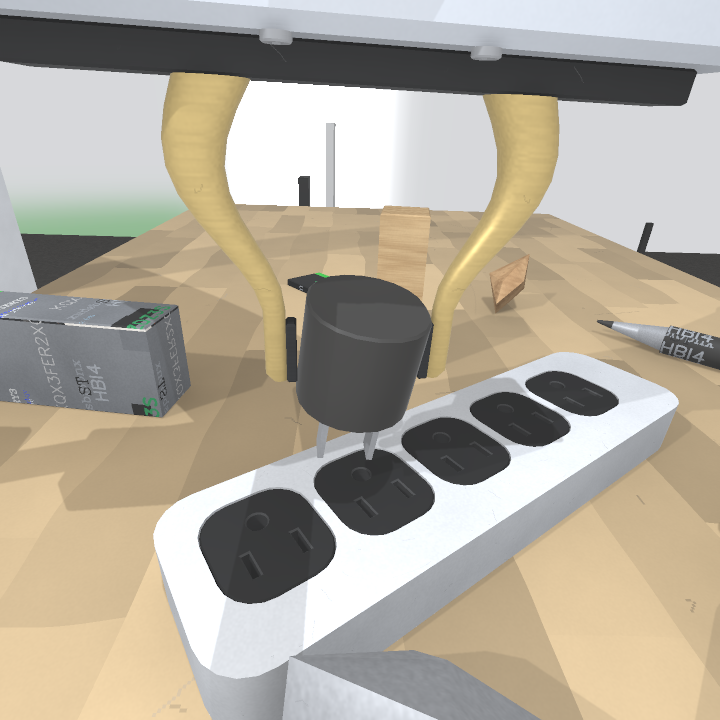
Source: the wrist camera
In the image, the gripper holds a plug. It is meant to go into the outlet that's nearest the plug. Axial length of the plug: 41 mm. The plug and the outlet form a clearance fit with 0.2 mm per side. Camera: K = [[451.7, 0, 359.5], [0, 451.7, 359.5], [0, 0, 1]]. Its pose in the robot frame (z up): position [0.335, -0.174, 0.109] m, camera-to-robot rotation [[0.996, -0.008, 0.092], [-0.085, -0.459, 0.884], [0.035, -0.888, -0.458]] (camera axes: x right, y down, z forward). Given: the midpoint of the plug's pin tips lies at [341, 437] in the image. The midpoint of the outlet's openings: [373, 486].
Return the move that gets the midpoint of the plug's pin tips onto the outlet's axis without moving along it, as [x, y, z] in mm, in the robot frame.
[8.8, -4.9, 0.0]
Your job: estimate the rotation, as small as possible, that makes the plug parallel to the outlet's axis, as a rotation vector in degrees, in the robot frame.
[-7, -7, 0]
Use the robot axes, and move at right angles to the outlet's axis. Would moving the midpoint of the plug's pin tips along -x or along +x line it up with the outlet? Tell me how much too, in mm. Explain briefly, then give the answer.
Move right ≈ 9.3 mm, along [0.99, -0.11, 0.00]
Move to the far side ≈ -3.9 mm, along [0.11, 0.99, 0.00]
x: 9.3 × 0.99 + -3.9 × 0.11 = 8.8 mm
Answer: 8.8 mm +x
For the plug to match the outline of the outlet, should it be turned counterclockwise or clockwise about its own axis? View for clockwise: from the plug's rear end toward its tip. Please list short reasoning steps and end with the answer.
Across its tip, its midline runs from [315, 436] to [367, 438]
Matched to the outlet, that would run from [319, 445] to [362, 429]
So it's rolled about 28° clockwise
Answer: counterclockwise
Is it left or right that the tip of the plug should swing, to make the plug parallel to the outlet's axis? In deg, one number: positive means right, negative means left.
8
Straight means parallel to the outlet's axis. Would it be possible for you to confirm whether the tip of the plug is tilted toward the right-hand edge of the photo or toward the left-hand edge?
It is tilted toward the left-hand edge.
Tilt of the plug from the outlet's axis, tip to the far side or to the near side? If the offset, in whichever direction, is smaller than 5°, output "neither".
far side
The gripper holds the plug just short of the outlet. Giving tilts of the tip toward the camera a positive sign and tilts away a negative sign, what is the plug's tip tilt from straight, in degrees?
-6°
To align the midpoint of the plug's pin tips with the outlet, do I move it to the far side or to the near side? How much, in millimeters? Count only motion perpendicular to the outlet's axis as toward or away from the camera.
3.9 mm to the near side
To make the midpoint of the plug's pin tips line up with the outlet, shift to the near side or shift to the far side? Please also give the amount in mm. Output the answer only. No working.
3.9 mm to the near side
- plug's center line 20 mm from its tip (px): [353, 378]
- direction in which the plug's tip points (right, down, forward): [-0.17, 0.82, 0.55]
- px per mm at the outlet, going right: 3.6
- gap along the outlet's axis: 13.4 mm
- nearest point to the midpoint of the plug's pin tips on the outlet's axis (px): [375, 447]
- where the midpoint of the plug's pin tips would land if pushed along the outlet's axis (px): [341, 475]
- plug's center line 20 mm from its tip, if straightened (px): [343, 372]
